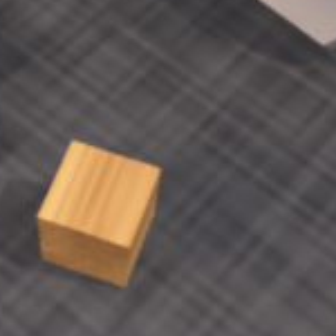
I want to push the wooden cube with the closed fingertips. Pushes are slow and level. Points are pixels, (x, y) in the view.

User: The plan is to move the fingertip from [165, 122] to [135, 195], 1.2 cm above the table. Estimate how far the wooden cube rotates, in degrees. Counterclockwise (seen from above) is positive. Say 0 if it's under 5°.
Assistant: -28
